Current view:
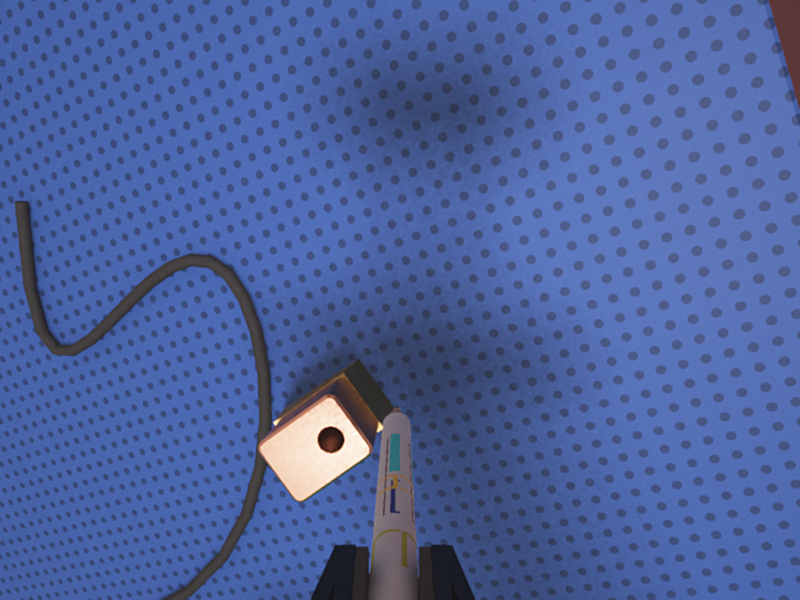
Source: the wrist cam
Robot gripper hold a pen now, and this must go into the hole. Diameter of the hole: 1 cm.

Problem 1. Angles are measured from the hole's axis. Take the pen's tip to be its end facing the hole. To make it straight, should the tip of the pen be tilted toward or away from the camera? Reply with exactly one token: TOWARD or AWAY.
AWAY

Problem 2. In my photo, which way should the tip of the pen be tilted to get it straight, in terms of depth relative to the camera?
Away from the camera

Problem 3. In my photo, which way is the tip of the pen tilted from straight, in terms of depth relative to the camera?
Toward the camera

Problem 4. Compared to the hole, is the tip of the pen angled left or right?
Left.

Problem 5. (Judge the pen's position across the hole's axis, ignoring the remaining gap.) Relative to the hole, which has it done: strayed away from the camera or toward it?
toward

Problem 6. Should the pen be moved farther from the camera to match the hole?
Yes

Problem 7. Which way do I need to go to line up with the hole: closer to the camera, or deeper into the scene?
Deeper into the scene.

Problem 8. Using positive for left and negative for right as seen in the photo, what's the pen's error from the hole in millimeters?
-19.5 mm

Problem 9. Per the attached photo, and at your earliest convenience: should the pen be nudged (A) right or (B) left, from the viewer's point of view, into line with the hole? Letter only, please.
B
